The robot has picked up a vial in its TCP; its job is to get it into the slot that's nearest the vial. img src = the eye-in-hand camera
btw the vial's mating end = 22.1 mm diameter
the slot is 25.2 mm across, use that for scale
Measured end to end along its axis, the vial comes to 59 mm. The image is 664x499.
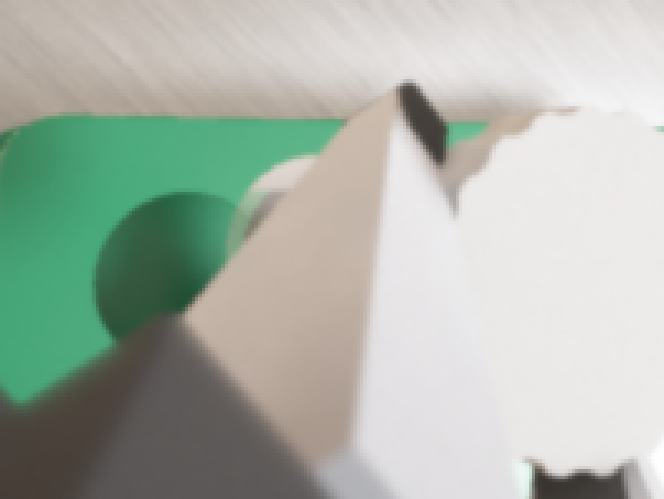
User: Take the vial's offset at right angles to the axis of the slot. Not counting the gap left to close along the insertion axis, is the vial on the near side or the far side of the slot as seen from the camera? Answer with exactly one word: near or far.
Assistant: far
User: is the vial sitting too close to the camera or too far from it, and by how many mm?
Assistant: too far from the camera, 3.1 mm
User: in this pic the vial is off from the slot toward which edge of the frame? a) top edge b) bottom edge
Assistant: a
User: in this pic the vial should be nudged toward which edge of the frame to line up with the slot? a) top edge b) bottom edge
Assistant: b
